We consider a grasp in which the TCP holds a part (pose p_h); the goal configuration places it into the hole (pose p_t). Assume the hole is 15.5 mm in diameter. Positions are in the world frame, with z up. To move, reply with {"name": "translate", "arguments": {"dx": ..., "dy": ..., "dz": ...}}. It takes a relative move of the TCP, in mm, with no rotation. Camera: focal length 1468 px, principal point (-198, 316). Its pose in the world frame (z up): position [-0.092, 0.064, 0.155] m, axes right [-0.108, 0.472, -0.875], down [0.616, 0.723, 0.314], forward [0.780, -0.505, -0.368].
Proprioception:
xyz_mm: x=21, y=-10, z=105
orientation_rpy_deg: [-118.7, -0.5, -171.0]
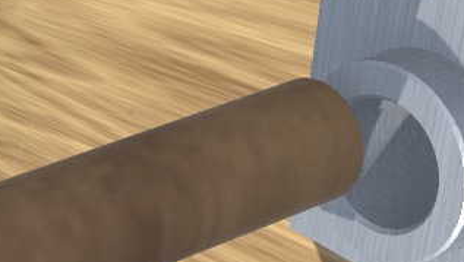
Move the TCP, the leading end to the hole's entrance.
{"name": "translate", "arguments": {"dx": -1, "dy": 7, "dz": -2}}
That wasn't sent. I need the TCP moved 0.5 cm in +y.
{"name": "translate", "arguments": {"dx": 0, "dy": 5, "dz": 0}}
